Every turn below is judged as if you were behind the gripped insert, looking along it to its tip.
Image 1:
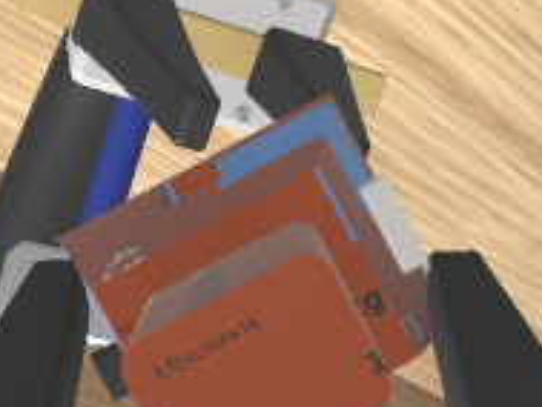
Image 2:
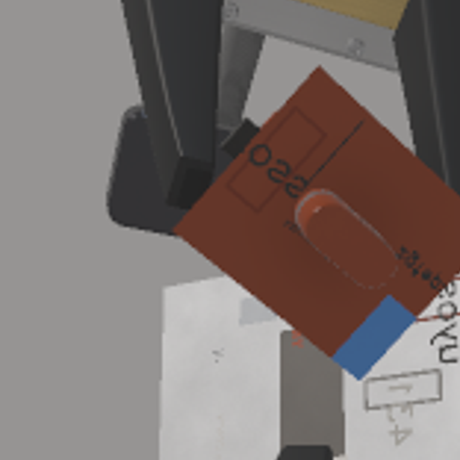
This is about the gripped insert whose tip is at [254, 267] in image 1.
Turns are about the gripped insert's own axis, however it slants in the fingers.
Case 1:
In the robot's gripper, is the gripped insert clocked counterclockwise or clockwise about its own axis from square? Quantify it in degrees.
27° counterclockwise
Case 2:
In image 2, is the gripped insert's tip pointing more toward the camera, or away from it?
toward
